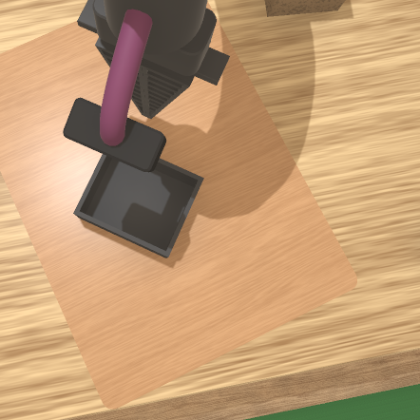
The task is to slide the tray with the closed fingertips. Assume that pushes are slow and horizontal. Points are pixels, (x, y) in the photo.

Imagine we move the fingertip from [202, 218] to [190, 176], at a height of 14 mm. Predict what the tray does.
It slides, and turns counterclockwise by about 20° (seen from above).
